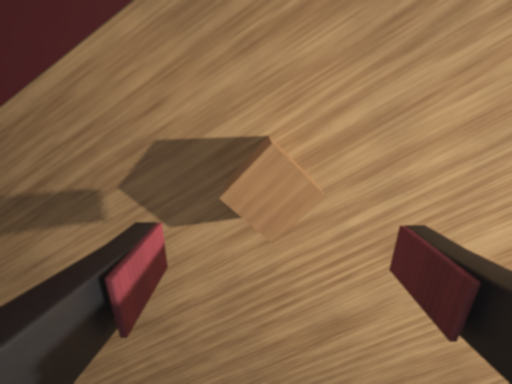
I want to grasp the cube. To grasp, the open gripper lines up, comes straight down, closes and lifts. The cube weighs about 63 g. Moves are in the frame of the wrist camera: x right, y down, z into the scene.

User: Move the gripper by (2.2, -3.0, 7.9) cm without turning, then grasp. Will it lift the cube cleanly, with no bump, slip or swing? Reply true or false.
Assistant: false

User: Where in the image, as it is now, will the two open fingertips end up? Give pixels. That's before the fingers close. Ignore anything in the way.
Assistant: (235, 181) and (360, 183)
